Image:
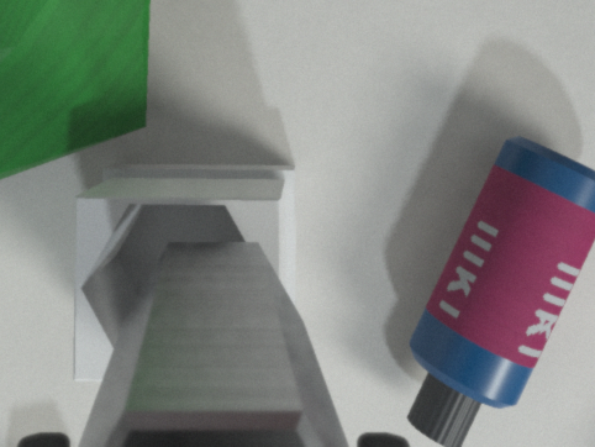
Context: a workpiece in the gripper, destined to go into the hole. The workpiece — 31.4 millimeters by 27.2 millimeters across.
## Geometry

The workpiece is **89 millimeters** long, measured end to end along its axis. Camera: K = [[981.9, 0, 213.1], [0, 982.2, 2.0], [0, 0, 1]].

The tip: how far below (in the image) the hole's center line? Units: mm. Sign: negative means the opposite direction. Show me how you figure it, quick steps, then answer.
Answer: Tip at (213, 319), hole at (176, 290)
Gap along the axis ≈ 5.6 mm
Pushed straight in, it lands at (216, 312)
Its miss has a component of 21.1 px toward the bottom of the picture
Scale that way ≈ 5.62 px/mm
Offset = 21.1 / 5.62 = 3.8 mm
So: 3.8

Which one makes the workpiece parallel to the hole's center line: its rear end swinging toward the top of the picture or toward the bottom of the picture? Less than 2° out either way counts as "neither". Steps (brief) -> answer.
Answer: Tip at (213, 319)
50 mm back along its center line: (213, 419)
If it were straight, that would be at (175, 416)
The difference has a component of 2.0 px toward the bottom of the picture
At about 8.25 px/mm, that's 2.0 / 8.25 = 0.2 mm
Its rear end leans asin(0.2 / 50) = 0° that way
So: neither
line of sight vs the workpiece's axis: 14°
